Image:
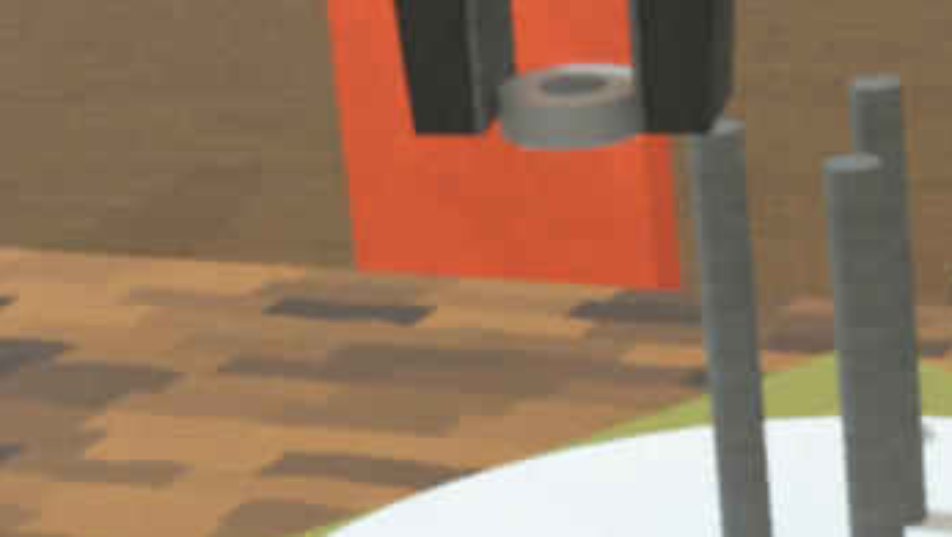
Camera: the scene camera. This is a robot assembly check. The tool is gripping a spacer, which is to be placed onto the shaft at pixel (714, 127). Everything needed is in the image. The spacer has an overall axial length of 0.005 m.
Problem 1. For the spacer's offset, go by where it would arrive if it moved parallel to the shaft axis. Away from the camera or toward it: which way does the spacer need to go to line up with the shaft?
away
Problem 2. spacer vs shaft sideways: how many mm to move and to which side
15.5 mm, right
